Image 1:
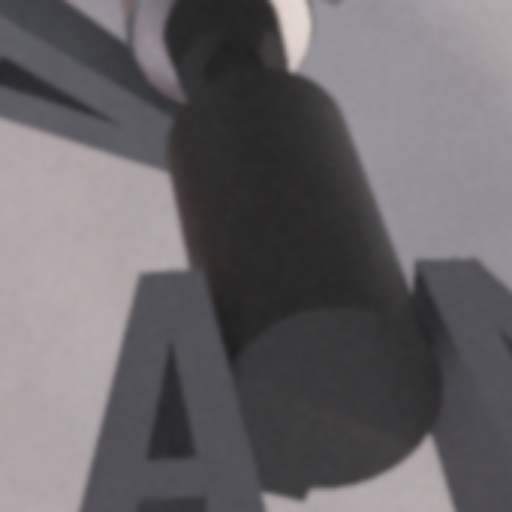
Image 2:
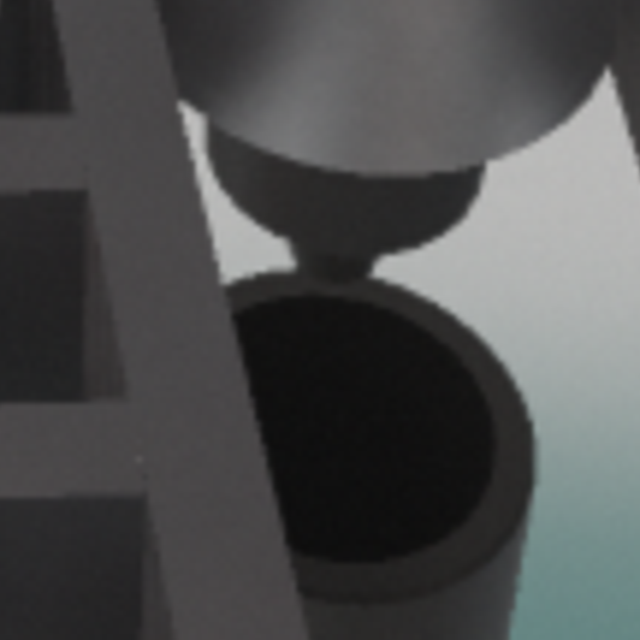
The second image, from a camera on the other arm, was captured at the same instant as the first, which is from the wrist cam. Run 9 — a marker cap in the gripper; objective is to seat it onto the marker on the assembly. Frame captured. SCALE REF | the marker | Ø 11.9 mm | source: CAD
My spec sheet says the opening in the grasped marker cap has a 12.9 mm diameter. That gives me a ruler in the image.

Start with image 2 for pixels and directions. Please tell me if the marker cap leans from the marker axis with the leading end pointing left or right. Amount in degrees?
1 degree right
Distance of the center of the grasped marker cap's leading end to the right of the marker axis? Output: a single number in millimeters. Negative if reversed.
1
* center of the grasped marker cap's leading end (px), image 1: [256, 146]
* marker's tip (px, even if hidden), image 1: [243, 102]
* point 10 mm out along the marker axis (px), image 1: [260, 157]
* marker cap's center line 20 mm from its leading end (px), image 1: [296, 279]
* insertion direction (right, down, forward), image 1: [-0.06, -0.39, 0.92]
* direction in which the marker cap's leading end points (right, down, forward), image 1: [-0.06, -0.40, 0.92]
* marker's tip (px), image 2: [333, 247]
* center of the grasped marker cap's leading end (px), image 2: [334, 424]
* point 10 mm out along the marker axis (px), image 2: [316, 416]
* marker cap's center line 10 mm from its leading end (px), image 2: [314, 582]
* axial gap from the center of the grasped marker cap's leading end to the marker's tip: 10 mm
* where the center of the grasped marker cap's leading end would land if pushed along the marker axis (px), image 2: [351, 262]
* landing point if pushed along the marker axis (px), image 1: [240, 93]
